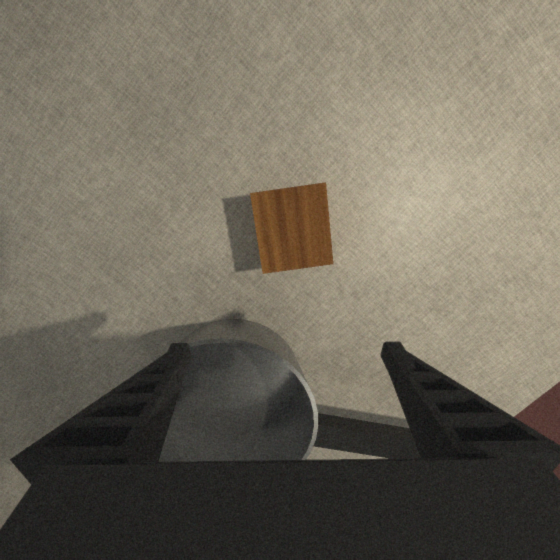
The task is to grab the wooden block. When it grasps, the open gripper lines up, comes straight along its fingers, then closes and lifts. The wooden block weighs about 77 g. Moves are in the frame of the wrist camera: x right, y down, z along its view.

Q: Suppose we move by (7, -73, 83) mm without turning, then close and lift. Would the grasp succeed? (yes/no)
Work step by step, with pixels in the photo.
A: Open fingertips: (234, 231) and (351, 230)
Their height above the table: 27 mm
Way in: clear.
The fingers overlap it by 11 mm from their tips.
Width at the pads: 57 mm
Once gripped, the pads press on it about 10° from head-on.
Weight: about 77 g
Center of mass: (291, 228)
The pads can hold that.
Answer: yes

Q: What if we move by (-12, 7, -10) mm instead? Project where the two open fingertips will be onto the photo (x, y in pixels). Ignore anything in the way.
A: (155, 372) and (362, 370)

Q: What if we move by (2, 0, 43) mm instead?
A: (215, 333) and (359, 332)

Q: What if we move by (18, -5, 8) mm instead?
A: (231, 336) and (410, 335)

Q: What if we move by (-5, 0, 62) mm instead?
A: (212, 327) and (342, 326)
